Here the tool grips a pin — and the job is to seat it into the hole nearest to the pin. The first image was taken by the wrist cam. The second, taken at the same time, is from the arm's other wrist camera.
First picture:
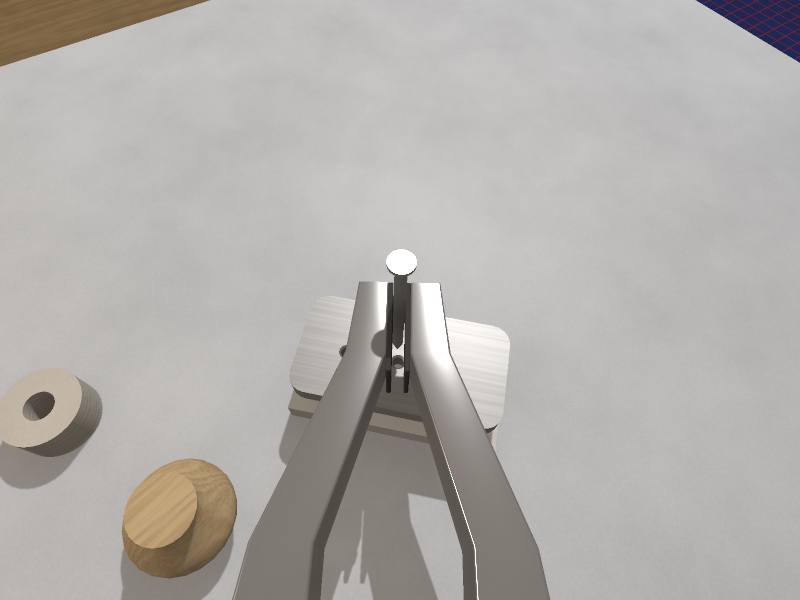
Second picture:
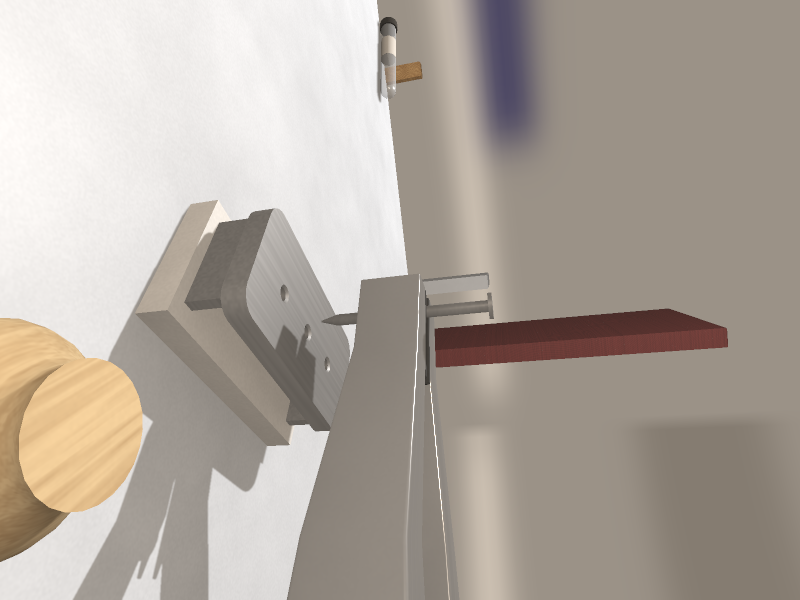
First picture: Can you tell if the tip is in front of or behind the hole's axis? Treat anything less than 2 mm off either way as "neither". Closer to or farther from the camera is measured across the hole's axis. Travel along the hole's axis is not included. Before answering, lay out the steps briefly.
The first picture: tip at (397,348), hole at (398,361)
The second picture: tip at (321,321), hole at (307,332)
Let g be the gap along the axis, d the offset away from the first picture's camera, and s the offset to the right in the first picture
s ≈ -0.3 mm
In the first picture it looks 3.9 mm out along the axis: 0.39 g + 0.92 d = 3.9
In the second picture it looks 3.8 mm out along the axis: 0.92 g + 0.18 d + 0.34 s = 3.8
Solving: g = 3.7 mm, d = 2.7 mm
Answer: behind
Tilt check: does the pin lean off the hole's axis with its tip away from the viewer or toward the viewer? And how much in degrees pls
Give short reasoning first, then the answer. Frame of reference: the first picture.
If it were straight, the pin would be seen about 24° from end-on
It's seen about 25° from end-on
Its tail end leans 25 - 24 = 1° away from the viewer, so its tip points toward the viewer
Answer: toward, 1°
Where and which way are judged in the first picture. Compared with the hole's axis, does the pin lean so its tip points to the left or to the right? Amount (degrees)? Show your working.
Tip at (397,348)
30 mm back along its center line: (399,296)
If it were straight, that would be at (398,296)
The difference has a component of 0.9 px to the right
At about 4.15 px/mm, that's 0.9 / 4.15 = 0.2 mm
Its tail end leans asin(0.2 / 30) = 0° that way
Answer: 0°
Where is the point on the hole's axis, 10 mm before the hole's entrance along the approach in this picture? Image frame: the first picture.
(398,348)
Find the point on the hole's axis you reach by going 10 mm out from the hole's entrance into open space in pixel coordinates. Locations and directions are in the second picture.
(343,329)
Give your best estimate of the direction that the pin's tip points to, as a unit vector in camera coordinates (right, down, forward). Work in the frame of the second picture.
[-0.98, 0.10, 0.20]
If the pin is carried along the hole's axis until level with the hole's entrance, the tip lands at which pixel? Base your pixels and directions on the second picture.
(308,322)
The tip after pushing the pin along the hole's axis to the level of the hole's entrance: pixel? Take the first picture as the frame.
(397,353)
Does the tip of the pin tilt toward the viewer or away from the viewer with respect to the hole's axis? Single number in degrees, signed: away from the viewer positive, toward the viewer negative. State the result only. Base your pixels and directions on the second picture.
0
